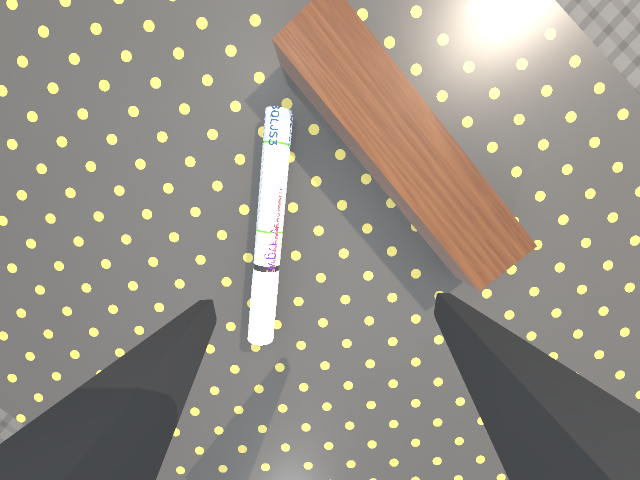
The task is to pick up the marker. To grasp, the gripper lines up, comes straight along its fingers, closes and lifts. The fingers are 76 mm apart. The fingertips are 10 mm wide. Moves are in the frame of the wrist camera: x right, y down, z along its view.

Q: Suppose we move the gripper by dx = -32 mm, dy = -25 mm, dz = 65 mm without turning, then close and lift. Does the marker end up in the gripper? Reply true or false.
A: false

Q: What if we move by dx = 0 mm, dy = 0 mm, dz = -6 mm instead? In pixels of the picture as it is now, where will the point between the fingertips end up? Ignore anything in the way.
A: (324, 310)
